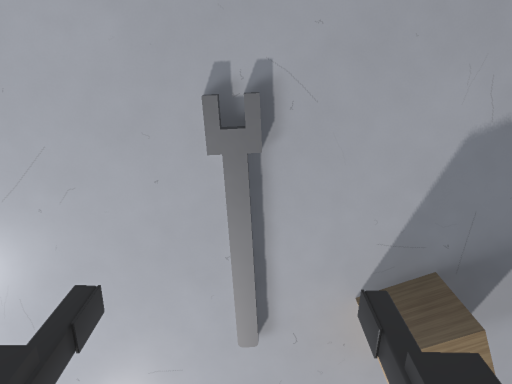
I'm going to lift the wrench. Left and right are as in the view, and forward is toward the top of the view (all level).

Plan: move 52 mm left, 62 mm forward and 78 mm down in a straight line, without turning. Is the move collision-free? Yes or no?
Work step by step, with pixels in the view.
Path of the gripper's tip: (231, 300) to (137, 104)
Height above the table: 106 mm to 28 mm
Nothing is in the way.
Answer: Yes
